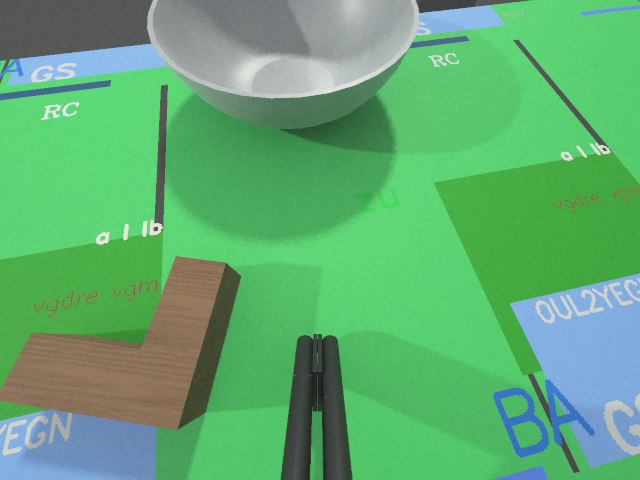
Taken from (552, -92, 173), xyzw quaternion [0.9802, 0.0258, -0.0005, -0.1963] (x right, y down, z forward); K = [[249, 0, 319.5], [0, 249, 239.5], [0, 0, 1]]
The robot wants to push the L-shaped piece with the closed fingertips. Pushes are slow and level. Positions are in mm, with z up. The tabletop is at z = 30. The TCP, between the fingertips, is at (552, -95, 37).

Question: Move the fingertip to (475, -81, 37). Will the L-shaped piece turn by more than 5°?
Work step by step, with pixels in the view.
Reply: The push goes from (317, 352) to (172, 314).
In the view, it goes mostly left.
The center of mass is at (152, 348). Projected to the push's height, it's at (159, 348).
The push's line passes above the center of mass.
Pushing left, above the center of mass, turns it counterclockwise.
Answer: Yes.

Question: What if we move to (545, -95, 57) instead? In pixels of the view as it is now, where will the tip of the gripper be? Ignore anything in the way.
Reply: (300, 352)
